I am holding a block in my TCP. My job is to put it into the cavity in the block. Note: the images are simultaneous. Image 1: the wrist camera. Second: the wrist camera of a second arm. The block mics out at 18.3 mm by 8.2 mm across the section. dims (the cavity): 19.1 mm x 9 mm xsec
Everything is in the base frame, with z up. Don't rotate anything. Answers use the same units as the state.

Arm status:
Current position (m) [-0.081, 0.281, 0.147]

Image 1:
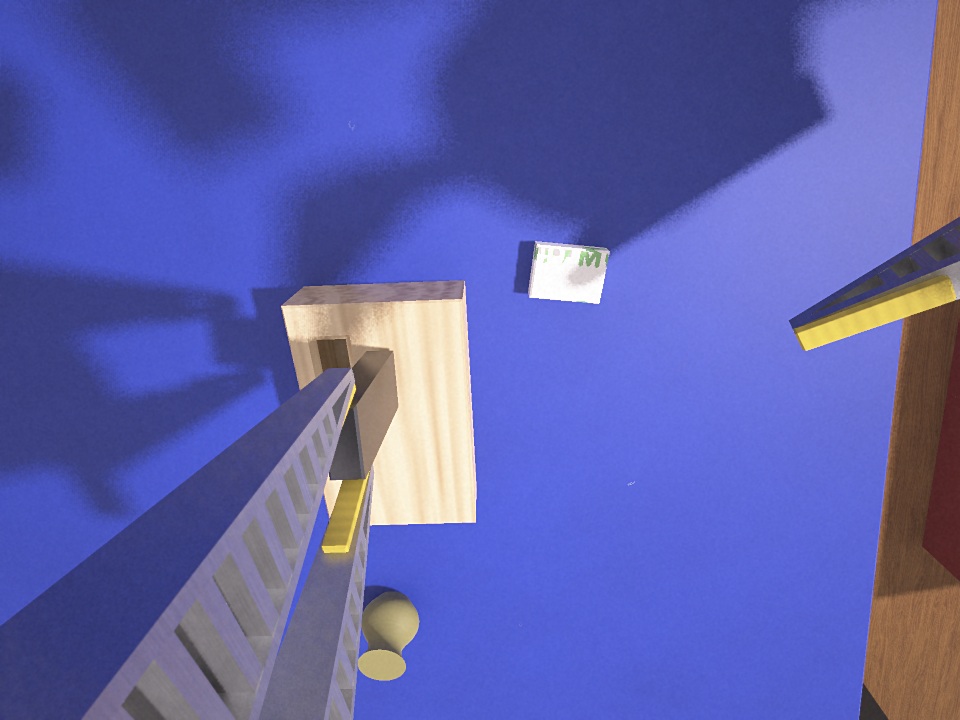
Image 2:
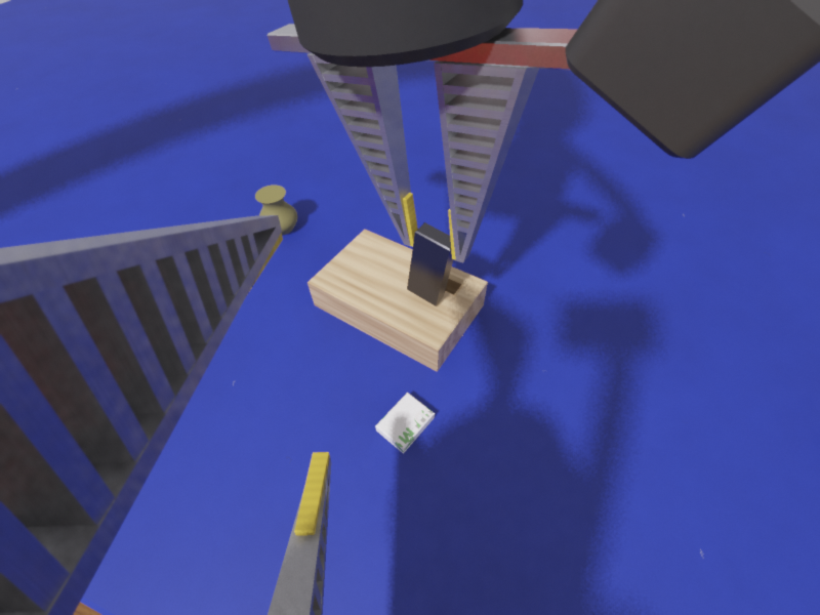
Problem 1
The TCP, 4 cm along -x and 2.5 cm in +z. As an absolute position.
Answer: [-0.121, 0.281, 0.172]

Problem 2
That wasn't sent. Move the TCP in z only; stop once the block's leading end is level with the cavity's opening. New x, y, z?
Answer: [-0.081, 0.281, 0.145]
